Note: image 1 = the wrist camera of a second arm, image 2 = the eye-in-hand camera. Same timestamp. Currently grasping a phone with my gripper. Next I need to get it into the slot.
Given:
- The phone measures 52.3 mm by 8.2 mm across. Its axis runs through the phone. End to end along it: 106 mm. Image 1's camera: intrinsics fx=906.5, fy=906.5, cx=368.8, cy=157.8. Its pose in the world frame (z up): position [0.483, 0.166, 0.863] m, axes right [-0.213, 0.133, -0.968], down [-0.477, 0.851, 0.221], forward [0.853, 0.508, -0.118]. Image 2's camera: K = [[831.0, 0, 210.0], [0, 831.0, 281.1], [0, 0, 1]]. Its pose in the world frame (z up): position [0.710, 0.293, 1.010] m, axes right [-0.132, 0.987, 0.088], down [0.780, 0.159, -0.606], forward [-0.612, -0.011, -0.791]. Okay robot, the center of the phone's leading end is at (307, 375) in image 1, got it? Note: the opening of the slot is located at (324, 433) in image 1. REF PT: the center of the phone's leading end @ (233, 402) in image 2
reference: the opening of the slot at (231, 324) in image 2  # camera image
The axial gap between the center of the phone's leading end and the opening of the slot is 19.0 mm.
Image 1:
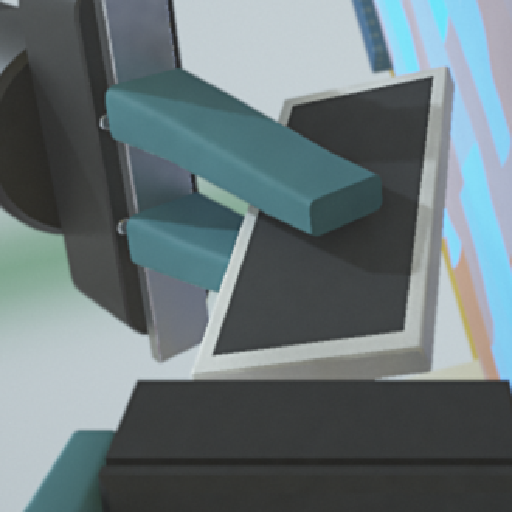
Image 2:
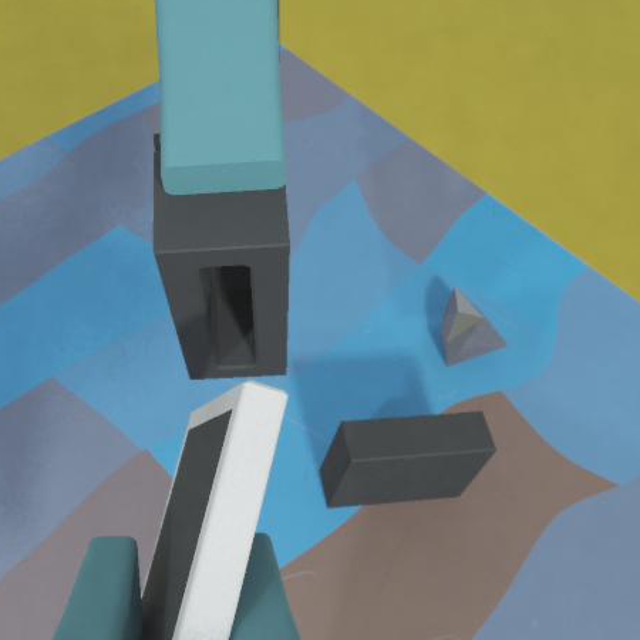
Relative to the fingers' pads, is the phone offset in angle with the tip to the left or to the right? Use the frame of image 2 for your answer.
right

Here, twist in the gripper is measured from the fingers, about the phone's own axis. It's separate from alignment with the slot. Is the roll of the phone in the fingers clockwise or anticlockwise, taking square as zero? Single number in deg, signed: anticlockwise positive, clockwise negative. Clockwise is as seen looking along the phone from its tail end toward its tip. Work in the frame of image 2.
-13

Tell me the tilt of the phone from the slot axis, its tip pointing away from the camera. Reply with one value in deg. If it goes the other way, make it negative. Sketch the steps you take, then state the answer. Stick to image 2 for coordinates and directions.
If it were straight, the phone would be seen about 72° from end-on
It's seen about 80° from end-on
Its tail end leans 80 - 72 = 8° further from the camera, so its tip points nearer to the camera
Answer: -8

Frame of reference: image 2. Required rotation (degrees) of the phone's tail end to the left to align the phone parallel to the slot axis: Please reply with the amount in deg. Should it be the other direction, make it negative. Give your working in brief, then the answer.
Tip at (233, 402)
30 mm back along its center line: (194, 553)
If it were straight, that would be at (240, 557)
The difference has a component of 46.4 px to the left
At about 5.31 px/mm, that's 46.4 / 5.31 = 8.7 mm
Its tail end leans asin(8.7 / 30) = 17° that way, so its tip points to the right
Answer: -17

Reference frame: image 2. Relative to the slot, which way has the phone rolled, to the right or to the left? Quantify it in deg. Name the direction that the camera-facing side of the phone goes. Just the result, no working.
right, 17°

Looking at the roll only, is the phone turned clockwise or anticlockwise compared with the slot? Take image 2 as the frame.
clockwise

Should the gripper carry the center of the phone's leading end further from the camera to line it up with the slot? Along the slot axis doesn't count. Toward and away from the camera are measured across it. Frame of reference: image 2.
yes
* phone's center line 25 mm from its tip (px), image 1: (326, 288)
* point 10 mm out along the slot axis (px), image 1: (326, 401)
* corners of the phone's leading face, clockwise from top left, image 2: (194, 410), (248, 379), (285, 391), (222, 419)
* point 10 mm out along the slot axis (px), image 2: (232, 368)
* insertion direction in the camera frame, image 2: [-0.03, -0.90, 0.44]
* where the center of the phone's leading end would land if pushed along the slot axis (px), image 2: (230, 316)
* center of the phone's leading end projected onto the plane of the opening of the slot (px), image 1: (301, 433)

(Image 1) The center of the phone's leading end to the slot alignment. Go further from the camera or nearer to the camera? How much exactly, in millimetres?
nearer, 0.5 mm
